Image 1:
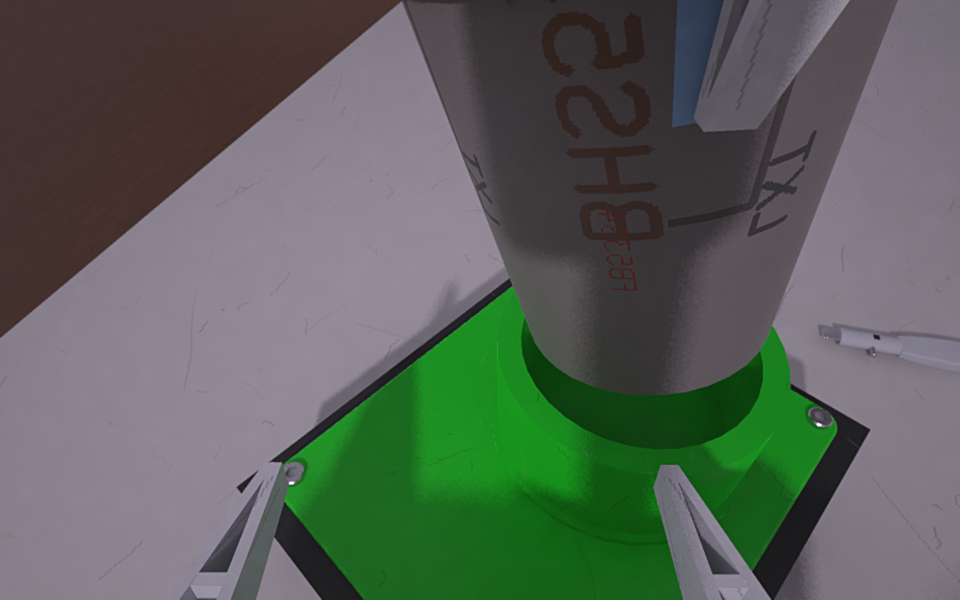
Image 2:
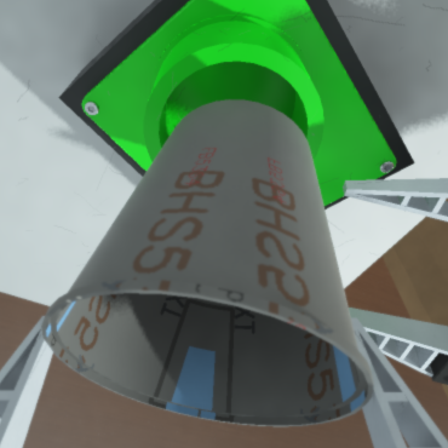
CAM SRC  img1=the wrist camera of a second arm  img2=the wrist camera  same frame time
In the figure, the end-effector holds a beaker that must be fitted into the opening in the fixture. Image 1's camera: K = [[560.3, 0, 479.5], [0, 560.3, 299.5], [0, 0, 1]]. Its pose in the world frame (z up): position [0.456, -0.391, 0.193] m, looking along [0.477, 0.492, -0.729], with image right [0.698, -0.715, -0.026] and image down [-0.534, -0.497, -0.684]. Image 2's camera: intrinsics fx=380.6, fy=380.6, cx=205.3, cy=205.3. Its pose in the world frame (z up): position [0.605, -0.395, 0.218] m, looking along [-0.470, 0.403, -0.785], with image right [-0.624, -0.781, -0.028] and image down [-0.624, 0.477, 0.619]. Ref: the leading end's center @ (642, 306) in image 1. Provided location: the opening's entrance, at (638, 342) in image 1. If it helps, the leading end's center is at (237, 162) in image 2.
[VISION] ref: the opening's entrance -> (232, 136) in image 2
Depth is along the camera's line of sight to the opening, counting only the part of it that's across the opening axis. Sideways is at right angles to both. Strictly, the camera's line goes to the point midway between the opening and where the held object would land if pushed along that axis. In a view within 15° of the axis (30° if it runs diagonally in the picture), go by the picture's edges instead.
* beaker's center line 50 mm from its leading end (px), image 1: (637, 88)
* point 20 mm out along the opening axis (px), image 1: (654, 286)
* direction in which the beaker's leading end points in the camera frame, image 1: [0.20, 0.76, 0.62]
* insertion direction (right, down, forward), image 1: [0.03, 0.68, 0.73]
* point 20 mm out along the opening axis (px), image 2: (234, 163)
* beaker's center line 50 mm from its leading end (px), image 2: (217, 278)
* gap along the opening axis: 15.6 mm
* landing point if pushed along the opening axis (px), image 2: (236, 141)
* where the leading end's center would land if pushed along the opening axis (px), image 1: (631, 348)
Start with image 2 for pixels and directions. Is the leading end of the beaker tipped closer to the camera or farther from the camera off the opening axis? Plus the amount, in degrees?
closer, 8°
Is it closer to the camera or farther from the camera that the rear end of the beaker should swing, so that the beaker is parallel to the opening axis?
closer
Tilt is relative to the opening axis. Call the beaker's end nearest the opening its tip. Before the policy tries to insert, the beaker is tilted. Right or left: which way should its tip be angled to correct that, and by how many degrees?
Left, 9 degrees
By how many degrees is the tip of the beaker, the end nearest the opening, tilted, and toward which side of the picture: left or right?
9° to the right
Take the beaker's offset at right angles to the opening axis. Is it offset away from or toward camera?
Away
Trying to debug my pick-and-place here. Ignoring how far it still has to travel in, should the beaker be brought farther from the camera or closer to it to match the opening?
Closer
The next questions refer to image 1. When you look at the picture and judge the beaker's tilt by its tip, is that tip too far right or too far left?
The tip is too far right.
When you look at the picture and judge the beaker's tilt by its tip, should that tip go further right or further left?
The tip should go further left.
